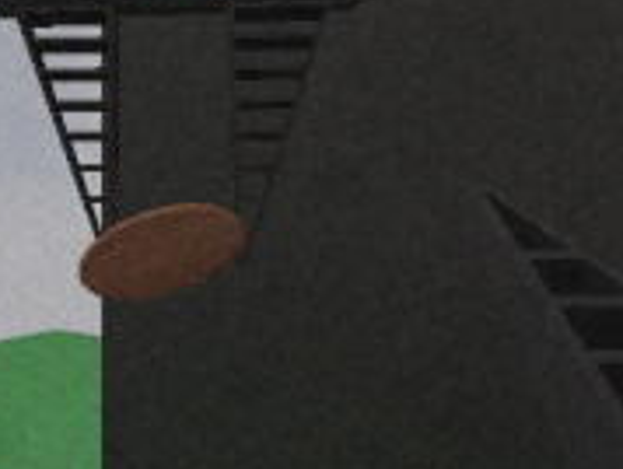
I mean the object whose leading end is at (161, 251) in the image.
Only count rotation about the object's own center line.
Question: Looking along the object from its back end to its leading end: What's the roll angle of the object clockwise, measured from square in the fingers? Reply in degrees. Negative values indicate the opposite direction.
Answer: +17

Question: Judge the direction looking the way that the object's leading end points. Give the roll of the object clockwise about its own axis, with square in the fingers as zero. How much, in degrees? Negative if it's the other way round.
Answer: +17

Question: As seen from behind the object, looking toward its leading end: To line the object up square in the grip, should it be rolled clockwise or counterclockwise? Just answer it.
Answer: counterclockwise
